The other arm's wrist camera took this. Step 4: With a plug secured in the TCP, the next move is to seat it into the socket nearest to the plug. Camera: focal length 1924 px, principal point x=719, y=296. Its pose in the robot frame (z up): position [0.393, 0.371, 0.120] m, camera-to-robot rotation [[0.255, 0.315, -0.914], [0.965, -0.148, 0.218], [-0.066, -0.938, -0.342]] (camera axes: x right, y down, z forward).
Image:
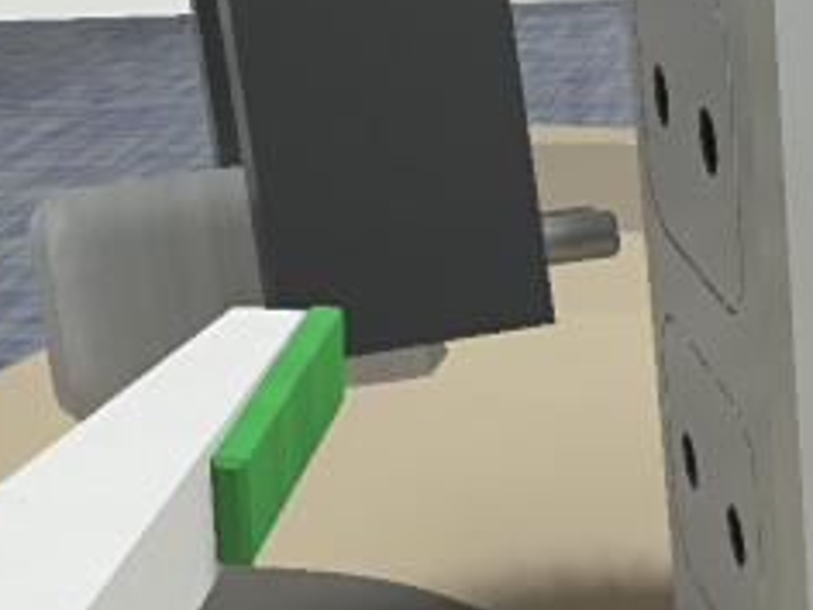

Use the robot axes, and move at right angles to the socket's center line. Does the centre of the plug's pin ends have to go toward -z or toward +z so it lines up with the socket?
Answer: +z
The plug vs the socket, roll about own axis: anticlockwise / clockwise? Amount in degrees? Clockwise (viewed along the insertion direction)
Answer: Anticlockwise, 15 deg
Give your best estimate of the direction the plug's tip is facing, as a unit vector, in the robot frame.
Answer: [0.07, 1.00, 0.02]
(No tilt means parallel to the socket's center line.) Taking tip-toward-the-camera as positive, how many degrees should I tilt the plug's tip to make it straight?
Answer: -4 degrees
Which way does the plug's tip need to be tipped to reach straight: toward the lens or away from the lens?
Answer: Away from the lens, by 4°.
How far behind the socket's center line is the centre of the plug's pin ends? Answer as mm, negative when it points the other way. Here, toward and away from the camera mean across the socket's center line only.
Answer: 2
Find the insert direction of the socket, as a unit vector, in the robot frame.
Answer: [0.00, 1.00, 0.00]
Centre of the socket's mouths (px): x=683, y=117
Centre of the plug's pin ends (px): x=606, y=229
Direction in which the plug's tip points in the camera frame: [0.98, -0.14, 0.15]
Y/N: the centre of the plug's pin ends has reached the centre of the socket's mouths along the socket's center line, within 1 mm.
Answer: No
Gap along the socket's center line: 9 mm
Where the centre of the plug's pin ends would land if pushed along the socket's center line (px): x=692, y=216
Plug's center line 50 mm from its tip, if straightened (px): x=71, y=305
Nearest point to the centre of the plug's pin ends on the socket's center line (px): x=596, y=129
